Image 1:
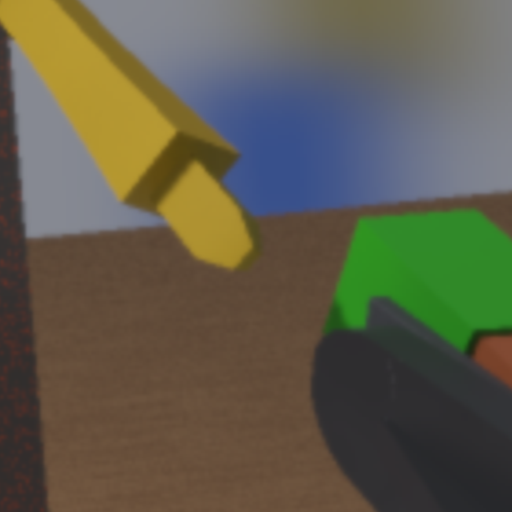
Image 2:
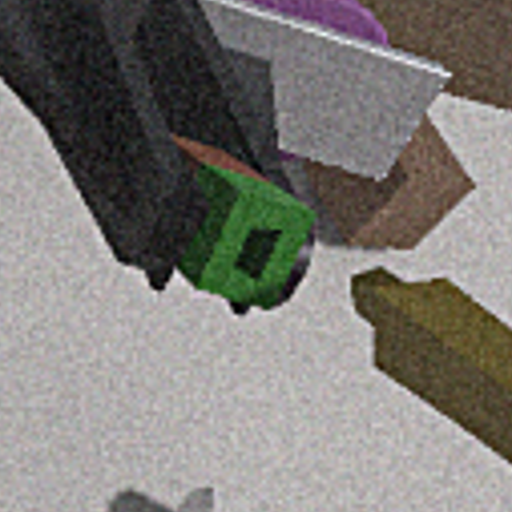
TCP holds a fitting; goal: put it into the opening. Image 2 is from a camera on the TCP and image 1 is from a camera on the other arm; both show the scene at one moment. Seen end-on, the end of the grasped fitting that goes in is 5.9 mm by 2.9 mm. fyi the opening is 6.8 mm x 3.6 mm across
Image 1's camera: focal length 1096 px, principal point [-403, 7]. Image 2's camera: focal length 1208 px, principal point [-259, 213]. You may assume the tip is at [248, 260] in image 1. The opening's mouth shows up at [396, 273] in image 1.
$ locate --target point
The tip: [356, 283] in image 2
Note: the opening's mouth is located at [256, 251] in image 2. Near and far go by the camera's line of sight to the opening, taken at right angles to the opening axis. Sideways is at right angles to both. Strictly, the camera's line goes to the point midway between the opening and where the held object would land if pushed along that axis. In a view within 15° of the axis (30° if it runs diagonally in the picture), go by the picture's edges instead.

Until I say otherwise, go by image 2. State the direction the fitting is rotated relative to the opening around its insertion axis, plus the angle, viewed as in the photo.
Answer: counterclockwise, 27.1°
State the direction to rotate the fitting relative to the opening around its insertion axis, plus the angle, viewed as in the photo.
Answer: clockwise, 27.1°
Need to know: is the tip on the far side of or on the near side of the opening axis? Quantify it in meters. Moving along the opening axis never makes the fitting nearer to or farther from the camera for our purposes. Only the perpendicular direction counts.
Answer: 0.0103 m to the far side
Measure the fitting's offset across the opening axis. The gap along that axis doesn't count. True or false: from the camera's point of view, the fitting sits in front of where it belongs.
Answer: False
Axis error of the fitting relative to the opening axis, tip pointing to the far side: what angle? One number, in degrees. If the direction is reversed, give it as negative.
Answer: -0.3
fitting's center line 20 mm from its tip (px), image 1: [136, 126]
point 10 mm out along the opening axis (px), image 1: [322, 198]
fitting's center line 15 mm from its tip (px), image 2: [427, 336]
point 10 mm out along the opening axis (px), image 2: [293, 282]
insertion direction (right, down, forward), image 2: [0.01, -0.30, 0.95]
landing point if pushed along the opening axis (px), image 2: [346, 276]
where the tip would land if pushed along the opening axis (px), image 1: [265, 280]
